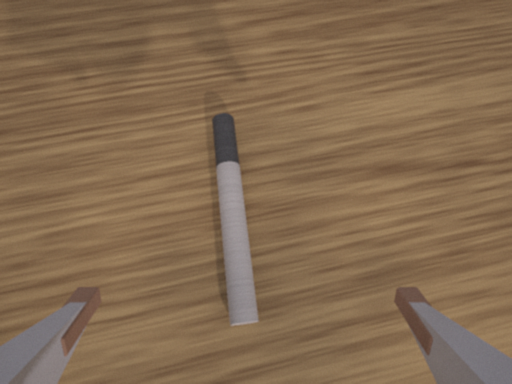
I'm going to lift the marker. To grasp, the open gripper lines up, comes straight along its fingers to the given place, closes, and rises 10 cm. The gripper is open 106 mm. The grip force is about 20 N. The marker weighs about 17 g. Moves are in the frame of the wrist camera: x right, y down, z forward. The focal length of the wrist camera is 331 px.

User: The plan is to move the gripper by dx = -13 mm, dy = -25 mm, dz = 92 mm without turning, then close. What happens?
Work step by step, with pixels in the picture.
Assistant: Open fingertips: [148, 210] and [314, 211]
Their height above the table: 10 mm
Way in: clear.
The fingers overlap it by 11 mm from their tips.
Width at the pads: 15 mm
Once gripped, the pads press on it about 10° from head-on.
Weight: about 17 g
Center of mass: [232, 207]
The pads can hold that.
Answer: It's held firmly, and lifts cleanly.
